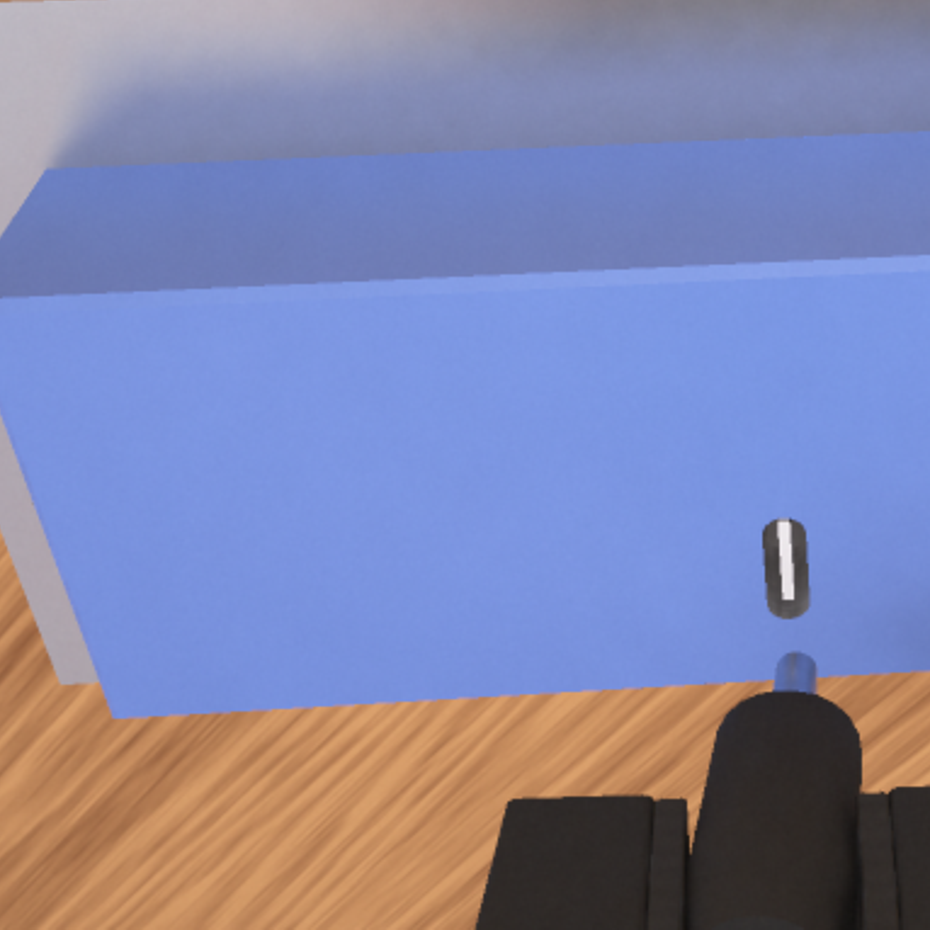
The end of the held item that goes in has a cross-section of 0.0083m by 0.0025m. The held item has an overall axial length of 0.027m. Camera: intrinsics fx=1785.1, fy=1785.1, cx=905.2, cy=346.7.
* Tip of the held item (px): [796, 711]
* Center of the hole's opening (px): [786, 569]
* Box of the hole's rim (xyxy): [762, 518, 810, 618]
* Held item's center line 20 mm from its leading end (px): [770, 902]
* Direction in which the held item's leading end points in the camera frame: [0.01, -0.29, 0.96]
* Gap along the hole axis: 8.5 mm
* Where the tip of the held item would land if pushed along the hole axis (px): [793, 615]

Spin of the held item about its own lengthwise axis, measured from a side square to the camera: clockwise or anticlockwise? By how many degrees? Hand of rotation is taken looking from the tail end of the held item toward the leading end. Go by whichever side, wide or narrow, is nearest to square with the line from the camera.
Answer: Anticlockwise, 7°

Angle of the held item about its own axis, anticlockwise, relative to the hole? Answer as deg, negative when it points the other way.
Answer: -3

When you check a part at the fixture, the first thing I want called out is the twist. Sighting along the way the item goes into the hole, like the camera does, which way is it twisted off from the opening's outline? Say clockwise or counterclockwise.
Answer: clockwise

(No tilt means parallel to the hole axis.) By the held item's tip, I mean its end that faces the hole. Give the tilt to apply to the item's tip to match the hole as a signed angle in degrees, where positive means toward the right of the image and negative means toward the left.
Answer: -5°

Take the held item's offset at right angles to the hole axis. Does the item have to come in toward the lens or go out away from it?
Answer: in

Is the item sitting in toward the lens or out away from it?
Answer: out

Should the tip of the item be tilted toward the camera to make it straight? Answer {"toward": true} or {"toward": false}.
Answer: {"toward": true}

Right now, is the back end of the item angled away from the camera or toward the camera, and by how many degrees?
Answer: Toward the camera, 18 degrees
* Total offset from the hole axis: 4.1 mm
